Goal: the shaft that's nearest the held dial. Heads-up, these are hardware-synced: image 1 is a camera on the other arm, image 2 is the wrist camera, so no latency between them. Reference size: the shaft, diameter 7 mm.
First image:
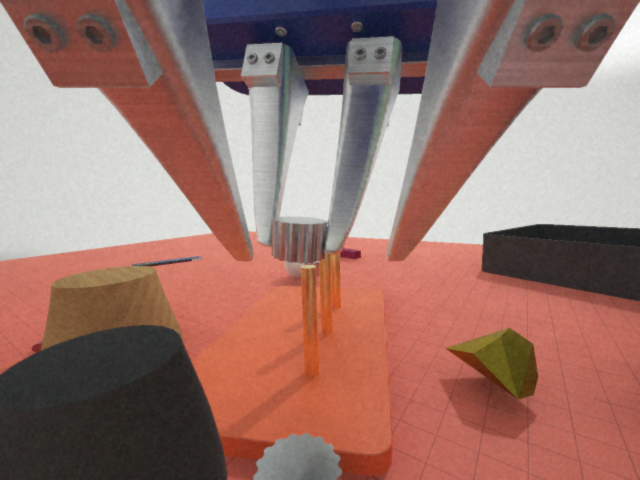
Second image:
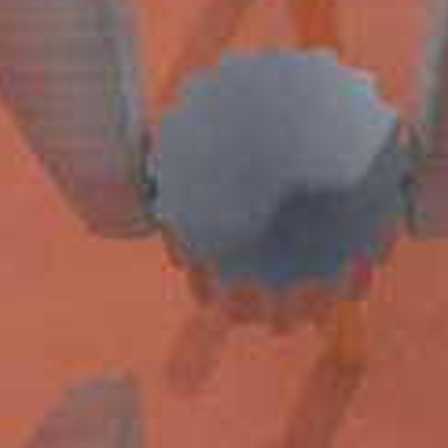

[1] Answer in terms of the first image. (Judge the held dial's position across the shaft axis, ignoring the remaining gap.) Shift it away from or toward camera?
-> Toward

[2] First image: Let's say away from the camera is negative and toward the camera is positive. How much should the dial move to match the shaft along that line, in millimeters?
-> +1.5 mm

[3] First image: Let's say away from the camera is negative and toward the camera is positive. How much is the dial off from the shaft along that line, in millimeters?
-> -1.5 mm

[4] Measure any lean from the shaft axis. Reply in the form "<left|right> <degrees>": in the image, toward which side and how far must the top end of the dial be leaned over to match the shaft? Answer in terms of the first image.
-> left 5

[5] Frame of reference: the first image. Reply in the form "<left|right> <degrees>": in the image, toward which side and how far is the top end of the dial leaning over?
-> right 5

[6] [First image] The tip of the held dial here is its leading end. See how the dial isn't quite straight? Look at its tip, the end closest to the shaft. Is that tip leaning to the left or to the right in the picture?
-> Left

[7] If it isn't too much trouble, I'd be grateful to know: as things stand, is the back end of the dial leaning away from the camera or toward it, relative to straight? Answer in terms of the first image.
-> Toward

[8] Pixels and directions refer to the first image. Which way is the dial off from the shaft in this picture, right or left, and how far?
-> Left, 4.1 mm
